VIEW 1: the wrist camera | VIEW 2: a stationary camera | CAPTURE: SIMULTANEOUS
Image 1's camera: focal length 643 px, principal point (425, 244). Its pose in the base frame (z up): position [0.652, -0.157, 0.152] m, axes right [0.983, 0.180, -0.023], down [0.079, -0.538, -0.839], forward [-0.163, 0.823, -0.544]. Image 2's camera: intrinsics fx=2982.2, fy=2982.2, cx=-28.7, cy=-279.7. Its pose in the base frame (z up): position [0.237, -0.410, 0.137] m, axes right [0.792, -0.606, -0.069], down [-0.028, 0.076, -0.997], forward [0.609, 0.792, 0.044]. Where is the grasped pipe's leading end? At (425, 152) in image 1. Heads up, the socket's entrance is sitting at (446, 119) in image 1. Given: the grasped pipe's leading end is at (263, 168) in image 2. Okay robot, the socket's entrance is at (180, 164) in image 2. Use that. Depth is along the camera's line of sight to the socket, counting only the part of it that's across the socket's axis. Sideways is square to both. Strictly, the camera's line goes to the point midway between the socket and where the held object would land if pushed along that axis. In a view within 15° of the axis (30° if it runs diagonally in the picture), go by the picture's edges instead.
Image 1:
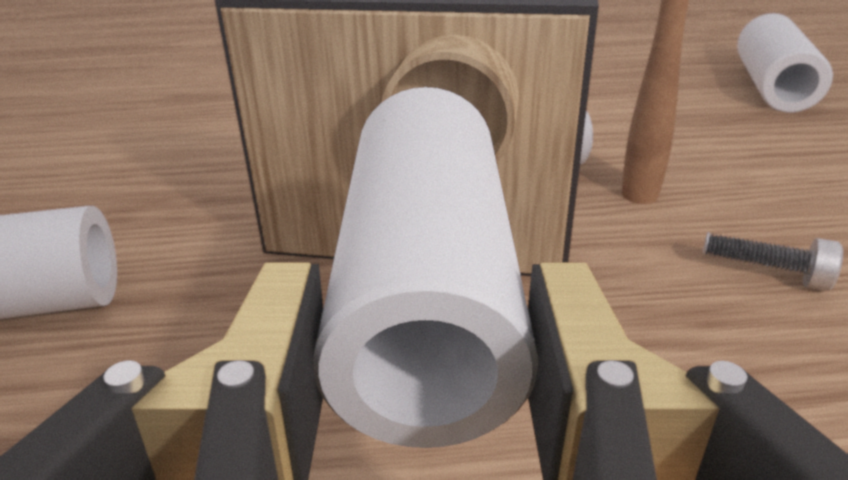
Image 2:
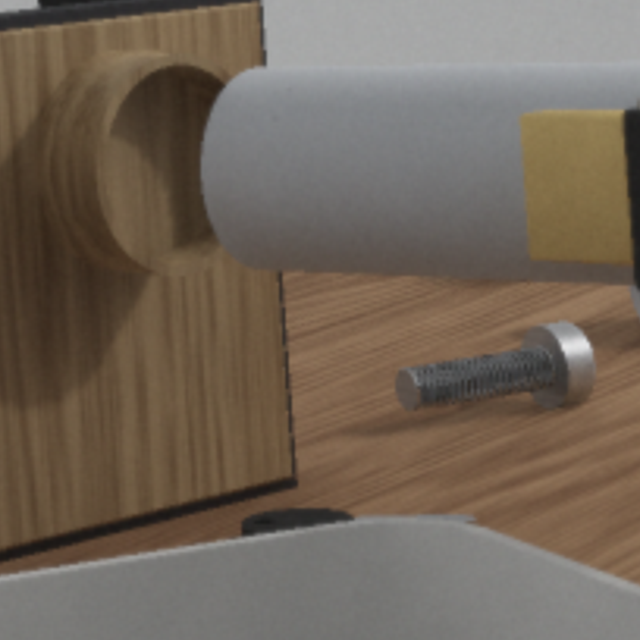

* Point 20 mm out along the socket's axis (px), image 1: (436, 145)
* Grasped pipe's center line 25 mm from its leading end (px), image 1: (425, 193)
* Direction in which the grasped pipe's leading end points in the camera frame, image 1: [0.00, -0.54, 0.84]
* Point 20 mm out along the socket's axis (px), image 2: (250, 168)
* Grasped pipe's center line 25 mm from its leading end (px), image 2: (373, 169)
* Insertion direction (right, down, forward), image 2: [-0.61, 0.08, 0.79]
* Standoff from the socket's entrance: 25.8 mm
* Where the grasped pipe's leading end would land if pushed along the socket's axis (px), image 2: (172, 162)
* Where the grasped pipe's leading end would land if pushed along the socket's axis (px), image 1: (440, 118)

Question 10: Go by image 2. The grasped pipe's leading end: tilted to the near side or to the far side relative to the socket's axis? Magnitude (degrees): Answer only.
10 deg to the near side

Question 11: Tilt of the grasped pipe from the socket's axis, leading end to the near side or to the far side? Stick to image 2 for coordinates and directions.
Near side

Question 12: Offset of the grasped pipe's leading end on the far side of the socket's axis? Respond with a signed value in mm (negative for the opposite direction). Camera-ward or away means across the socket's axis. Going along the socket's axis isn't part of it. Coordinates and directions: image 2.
-2.1

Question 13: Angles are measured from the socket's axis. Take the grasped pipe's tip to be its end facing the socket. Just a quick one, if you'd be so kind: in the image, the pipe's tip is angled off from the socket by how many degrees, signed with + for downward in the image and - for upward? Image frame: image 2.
+2°

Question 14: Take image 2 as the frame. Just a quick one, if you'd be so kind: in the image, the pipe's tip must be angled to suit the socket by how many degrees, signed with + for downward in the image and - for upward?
-2°
